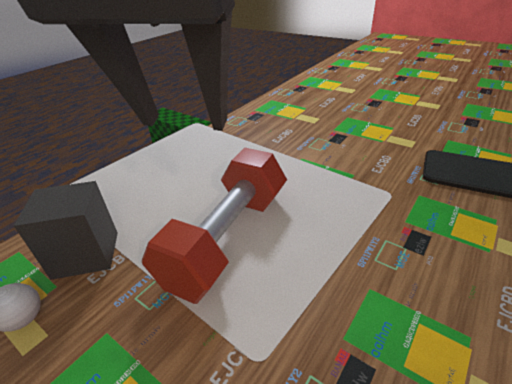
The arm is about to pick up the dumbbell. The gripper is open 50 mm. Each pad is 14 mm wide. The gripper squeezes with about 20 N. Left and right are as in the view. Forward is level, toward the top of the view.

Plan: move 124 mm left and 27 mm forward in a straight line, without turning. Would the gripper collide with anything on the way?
No
